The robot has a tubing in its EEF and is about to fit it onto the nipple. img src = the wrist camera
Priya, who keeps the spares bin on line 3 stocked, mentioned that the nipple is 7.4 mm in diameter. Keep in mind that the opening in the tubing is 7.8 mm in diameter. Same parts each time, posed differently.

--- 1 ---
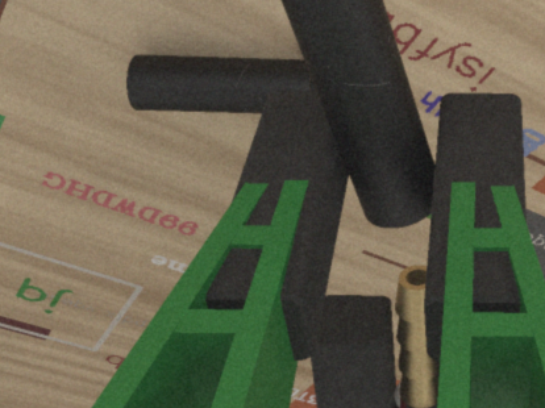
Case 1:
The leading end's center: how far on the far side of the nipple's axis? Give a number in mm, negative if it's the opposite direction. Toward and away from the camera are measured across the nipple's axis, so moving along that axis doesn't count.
-1.4
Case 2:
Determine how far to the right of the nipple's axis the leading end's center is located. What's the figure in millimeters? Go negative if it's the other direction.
-1.5
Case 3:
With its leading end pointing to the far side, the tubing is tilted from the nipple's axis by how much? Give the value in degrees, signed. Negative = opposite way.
3
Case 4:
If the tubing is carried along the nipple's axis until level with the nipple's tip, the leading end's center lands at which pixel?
(407, 284)

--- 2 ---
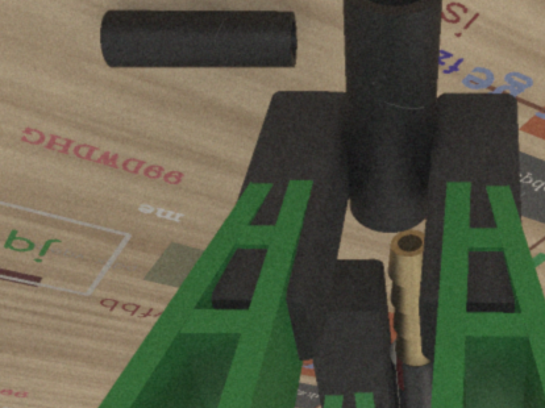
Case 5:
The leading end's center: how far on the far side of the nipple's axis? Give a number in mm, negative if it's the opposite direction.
-1.4
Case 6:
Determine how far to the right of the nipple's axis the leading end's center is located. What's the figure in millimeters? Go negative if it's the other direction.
-2.4
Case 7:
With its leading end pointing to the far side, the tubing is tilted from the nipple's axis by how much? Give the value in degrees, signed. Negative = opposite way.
5
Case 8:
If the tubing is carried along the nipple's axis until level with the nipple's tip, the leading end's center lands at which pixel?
(394, 251)

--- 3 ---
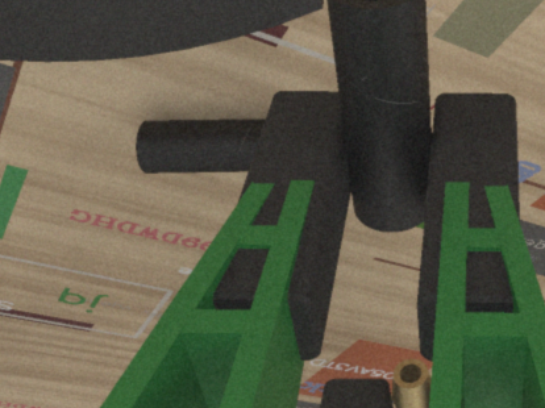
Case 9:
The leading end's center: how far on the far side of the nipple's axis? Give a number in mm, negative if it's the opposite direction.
2.7
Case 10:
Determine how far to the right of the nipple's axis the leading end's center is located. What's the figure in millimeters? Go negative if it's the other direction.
1.2
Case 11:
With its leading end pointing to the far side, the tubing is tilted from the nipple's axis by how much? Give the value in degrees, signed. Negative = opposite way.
2
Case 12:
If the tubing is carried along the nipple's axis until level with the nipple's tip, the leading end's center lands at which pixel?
(415, 358)

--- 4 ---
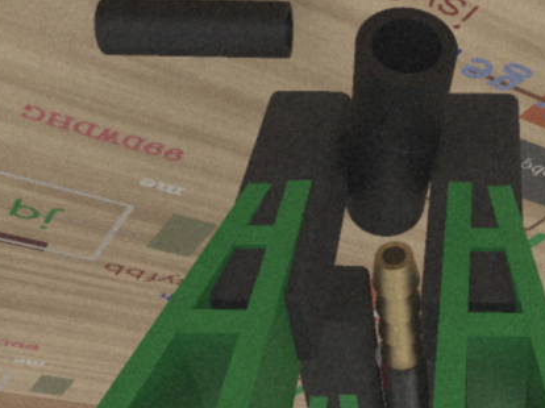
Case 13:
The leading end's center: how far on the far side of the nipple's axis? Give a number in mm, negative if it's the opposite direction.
2.2
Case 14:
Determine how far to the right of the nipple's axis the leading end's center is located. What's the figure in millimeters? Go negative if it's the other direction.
-0.5
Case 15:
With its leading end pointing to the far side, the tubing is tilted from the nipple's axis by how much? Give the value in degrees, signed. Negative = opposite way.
17
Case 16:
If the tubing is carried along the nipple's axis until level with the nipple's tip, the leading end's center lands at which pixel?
(389, 244)

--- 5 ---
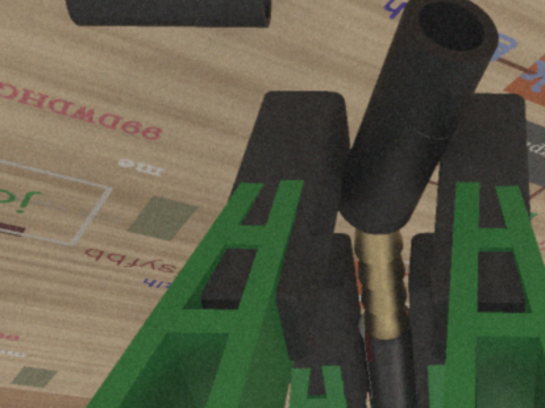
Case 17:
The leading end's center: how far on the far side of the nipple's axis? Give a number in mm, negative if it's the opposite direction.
0.0
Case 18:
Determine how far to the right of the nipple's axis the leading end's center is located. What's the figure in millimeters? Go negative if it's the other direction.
0.0
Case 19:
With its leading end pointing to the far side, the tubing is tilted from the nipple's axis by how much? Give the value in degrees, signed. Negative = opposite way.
12
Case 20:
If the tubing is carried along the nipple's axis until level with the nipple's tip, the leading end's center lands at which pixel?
(376, 220)

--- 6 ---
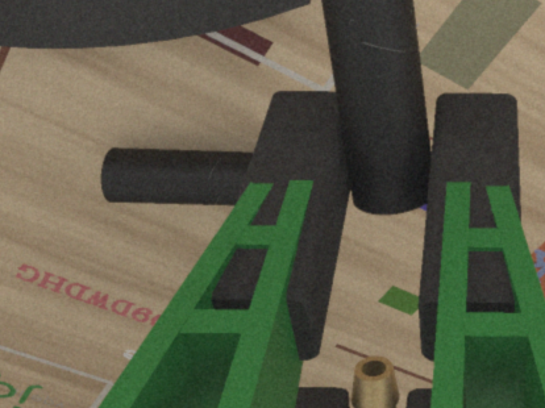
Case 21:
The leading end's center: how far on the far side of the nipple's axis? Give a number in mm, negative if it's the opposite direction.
-0.8
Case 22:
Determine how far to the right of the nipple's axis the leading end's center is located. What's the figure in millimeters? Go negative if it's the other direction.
4.0
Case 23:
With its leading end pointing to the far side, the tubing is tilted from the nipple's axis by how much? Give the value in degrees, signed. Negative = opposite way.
-4
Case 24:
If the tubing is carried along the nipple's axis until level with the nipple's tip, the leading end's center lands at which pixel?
(401, 369)

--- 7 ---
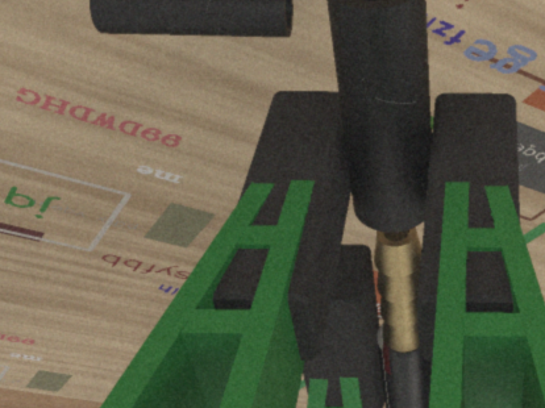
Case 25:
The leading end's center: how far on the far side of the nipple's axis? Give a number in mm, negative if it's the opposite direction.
0.0
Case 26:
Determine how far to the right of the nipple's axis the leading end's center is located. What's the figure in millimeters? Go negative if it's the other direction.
0.0
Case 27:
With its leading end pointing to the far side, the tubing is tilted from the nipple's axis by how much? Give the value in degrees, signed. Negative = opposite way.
0
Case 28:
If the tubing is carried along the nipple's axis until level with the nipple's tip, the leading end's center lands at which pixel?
(396, 231)

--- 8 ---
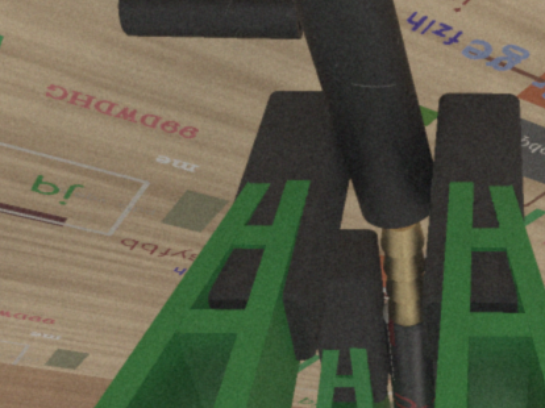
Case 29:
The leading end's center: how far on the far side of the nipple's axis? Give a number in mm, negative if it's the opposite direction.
-12.2
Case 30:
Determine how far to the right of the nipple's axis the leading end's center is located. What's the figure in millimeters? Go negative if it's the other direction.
0.3
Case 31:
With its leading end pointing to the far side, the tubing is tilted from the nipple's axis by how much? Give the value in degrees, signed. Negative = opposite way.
-8
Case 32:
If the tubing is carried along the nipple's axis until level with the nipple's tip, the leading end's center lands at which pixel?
(407, 276)
